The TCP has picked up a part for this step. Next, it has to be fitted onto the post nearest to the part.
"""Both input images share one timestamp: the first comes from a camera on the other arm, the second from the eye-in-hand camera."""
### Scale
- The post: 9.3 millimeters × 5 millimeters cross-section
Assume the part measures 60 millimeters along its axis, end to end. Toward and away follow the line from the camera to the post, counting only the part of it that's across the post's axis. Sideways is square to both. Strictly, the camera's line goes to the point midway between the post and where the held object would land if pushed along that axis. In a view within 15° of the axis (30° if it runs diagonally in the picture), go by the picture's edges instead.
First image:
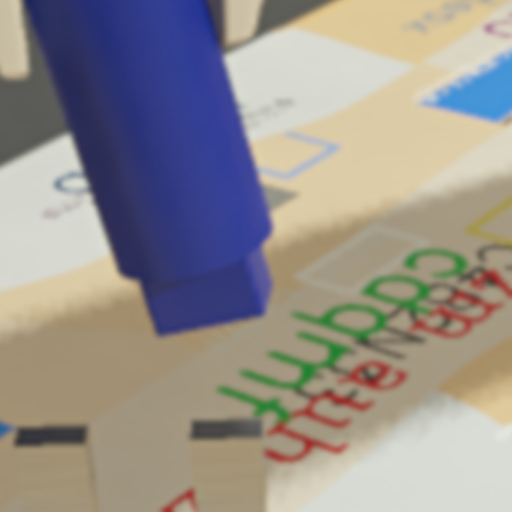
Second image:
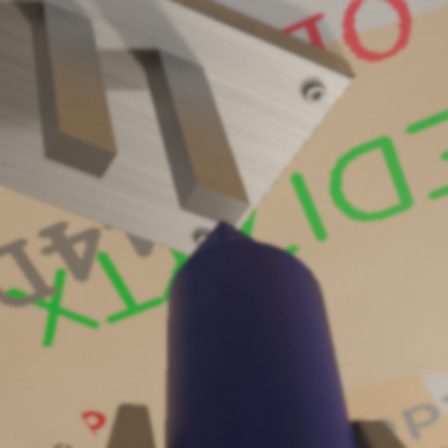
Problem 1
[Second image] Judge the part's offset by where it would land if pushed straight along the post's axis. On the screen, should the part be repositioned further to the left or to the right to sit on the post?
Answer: It should be repositioned further to the left.
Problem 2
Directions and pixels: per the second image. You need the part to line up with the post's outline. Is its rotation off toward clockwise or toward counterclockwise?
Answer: It's off toward clockwise.
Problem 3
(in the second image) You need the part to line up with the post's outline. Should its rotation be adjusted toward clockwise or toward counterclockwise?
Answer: It should be adjusted toward counterclockwise.
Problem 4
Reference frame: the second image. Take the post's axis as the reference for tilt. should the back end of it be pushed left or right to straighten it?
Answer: right
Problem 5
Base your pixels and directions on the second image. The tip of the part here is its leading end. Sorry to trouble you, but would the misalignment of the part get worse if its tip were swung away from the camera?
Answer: Yes
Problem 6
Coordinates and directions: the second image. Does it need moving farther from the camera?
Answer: Yes.
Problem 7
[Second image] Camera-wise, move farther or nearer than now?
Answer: Farther
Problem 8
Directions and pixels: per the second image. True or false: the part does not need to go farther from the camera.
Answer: False
